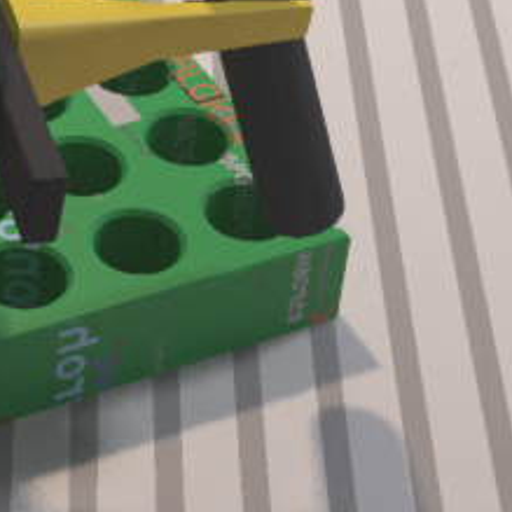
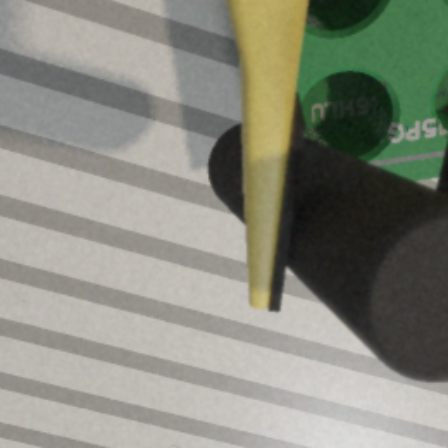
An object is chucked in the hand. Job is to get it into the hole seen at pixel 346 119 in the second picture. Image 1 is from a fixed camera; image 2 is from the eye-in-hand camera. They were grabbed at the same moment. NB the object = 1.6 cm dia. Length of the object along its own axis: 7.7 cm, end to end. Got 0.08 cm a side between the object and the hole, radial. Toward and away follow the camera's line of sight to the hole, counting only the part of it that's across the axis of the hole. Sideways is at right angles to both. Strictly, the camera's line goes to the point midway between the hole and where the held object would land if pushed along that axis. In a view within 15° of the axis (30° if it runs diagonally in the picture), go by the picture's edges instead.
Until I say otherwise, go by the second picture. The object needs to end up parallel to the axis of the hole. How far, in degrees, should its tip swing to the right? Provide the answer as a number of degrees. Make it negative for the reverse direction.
12

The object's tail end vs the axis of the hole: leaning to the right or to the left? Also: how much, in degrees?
12° right

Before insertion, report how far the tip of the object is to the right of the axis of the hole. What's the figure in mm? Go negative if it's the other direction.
-18.1

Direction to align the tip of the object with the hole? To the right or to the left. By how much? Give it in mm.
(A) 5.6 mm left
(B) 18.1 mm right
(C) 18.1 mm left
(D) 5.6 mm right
B

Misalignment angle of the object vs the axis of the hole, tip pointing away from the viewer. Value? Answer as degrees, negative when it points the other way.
13

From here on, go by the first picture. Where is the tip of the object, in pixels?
(304, 213)

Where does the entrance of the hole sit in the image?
(247, 209)

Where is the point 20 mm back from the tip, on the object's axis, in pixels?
(284, 132)

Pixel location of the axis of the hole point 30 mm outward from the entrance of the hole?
(263, 91)

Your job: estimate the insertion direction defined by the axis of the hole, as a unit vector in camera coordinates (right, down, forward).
[-0.04, 0.82, 0.57]

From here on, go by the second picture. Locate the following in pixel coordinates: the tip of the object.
(252, 166)

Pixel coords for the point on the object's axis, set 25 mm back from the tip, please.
(290, 192)

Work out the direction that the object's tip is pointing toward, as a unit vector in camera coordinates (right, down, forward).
[-0.13, -0.23, 0.97]

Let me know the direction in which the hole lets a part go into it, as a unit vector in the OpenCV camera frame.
[-0.01, -0.50, 0.87]

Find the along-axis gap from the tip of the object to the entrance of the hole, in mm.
13.5

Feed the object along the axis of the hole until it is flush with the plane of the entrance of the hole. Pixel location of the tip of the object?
(246, 135)

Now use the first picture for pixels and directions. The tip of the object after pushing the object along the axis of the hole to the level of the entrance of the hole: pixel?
(296, 265)

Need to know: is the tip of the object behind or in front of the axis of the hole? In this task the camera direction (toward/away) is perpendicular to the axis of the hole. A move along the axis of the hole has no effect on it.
in front
